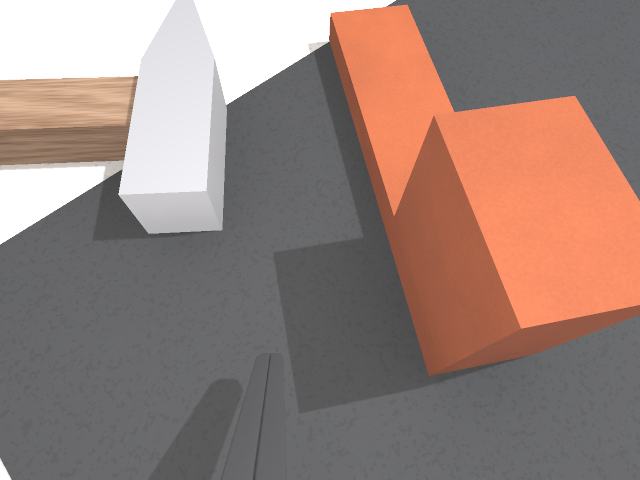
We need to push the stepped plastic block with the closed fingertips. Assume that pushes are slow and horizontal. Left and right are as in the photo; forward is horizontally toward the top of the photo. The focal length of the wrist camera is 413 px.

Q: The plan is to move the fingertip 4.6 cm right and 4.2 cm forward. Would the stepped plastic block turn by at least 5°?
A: No.
